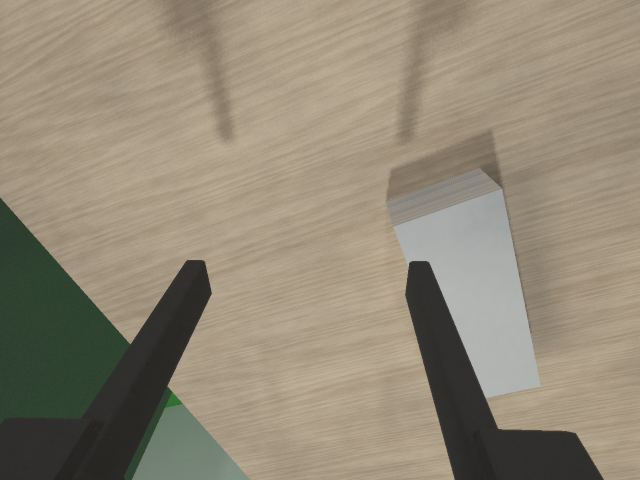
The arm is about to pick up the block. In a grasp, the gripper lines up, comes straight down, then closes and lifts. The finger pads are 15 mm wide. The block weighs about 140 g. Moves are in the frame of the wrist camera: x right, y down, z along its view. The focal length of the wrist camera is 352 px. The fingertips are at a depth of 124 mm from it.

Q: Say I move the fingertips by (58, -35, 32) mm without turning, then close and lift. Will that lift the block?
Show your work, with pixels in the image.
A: Open fingertips: (361, 192) and (521, 192)
Their height above the table: 13 mm
Way in: clear.
The fingers overlap it by 13 mm from their tips.
They meet a corner or a slope.
That's too steep for friction to hold.
Answer: No
